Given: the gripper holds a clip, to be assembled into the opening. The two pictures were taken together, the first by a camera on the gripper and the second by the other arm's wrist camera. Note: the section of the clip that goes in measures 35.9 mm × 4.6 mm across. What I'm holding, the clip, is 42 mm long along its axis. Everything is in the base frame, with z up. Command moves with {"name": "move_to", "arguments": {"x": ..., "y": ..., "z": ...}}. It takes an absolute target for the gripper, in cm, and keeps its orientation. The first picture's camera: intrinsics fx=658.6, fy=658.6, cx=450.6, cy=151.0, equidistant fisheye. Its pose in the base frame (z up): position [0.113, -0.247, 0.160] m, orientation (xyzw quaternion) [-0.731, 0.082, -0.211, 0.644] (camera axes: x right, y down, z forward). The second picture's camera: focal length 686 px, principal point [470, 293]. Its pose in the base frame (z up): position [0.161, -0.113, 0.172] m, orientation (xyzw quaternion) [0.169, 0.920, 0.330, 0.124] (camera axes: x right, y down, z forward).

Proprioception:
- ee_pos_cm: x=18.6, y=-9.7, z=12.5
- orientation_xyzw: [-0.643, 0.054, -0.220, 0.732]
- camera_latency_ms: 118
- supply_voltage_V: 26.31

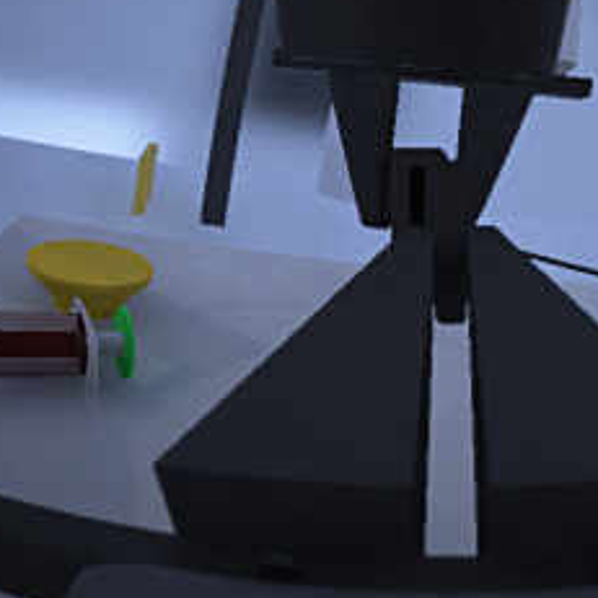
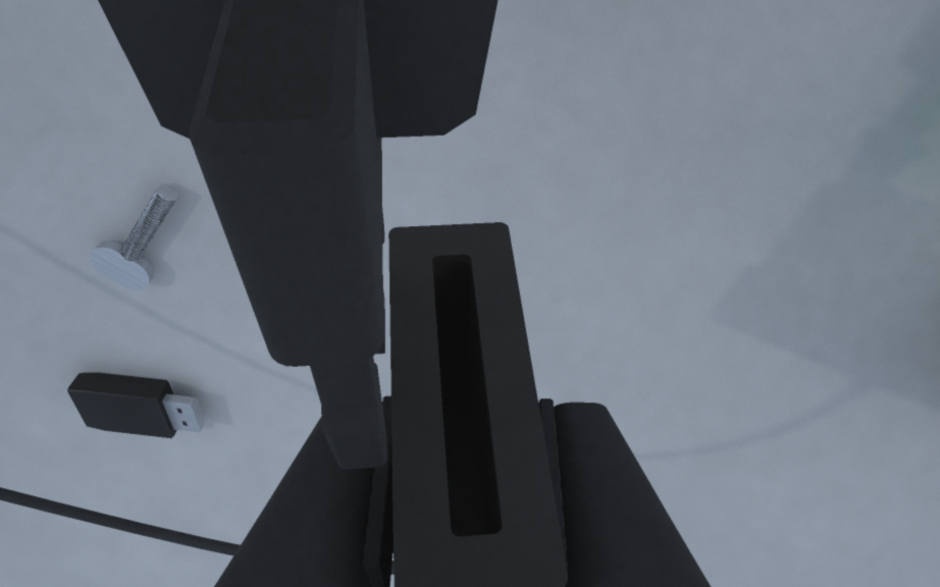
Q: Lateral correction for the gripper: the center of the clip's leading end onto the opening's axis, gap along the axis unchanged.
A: {"name": "move_to", "arguments": {"x": 17.6, "y": -9.2, "z": 12.6}}

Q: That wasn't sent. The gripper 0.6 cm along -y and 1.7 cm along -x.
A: {"name": "move_to", "arguments": {"x": 16.9, "y": -10.3, "z": 12.5}}
